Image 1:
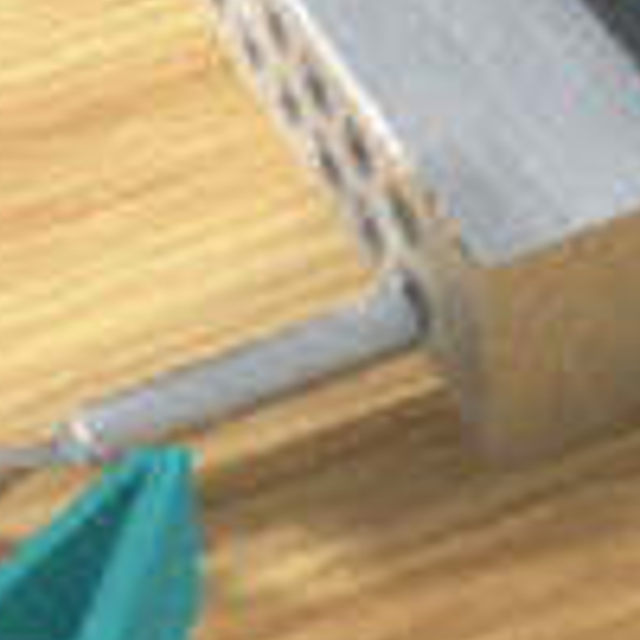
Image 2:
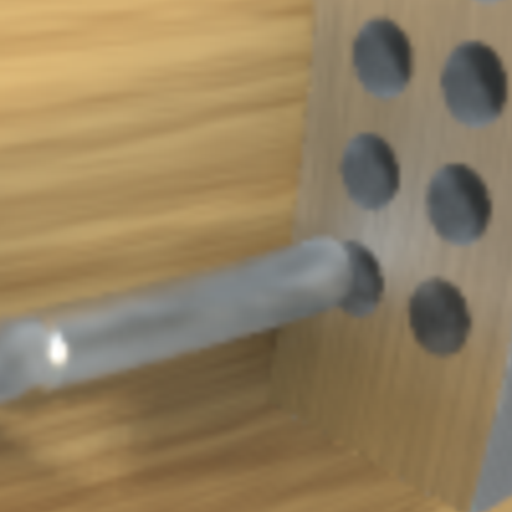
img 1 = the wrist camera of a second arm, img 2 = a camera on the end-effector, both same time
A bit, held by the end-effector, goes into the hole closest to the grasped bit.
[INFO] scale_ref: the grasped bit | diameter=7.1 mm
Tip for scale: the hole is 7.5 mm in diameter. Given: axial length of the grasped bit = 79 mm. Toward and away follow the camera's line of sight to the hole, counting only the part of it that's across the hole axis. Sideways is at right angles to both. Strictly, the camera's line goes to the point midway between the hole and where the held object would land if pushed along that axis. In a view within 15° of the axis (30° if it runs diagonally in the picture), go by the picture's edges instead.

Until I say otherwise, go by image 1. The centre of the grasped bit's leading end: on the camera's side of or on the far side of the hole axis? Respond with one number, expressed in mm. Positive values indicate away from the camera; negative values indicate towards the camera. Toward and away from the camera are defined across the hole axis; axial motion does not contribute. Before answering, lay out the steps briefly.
Image 1: leading end at (414, 315), hole at (413, 293)
Image 2: leading end at (330, 271), hole at (354, 279)
Let g be the gap along the axis, d the offset away from image 1's camera, and s the offset downward in image 1
s ≈ 2.1 mm
In image 1 it looks 0.7 mm out along the axis: 0.97 g + 0.23 d = 0.7
In image 2 it looks -1.6 mm across the axis (down is positive): -0.97 d + 0.25 s = -1.6
Solving: g = 0.2 mm, d = 2.2 mm
Answer: 2.2

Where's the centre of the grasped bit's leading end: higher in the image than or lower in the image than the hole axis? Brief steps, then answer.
Leading end at (414, 315), hole at (413, 293)
Gap along the axis ≈ 0.2 mm
Pushed straight in, it lands at (416, 314)
Its miss has a component of 20.9 px down in the image
Scale that way ≈ 9.87 px/mm
Offset = 20.9 / 9.87 = 2.1 mm
Answer: Lower

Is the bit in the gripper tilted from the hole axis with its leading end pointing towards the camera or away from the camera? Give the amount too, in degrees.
Towards, 2°
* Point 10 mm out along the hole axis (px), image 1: (322, 329)
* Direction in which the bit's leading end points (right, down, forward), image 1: [0.91, -0.35, 0.24]
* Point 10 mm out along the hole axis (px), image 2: (282, 305)
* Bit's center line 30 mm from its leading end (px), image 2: (88, 338)
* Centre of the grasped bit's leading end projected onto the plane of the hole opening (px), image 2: (332, 270)

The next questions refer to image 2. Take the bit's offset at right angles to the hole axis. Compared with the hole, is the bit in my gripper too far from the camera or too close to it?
It's too far from the camera.
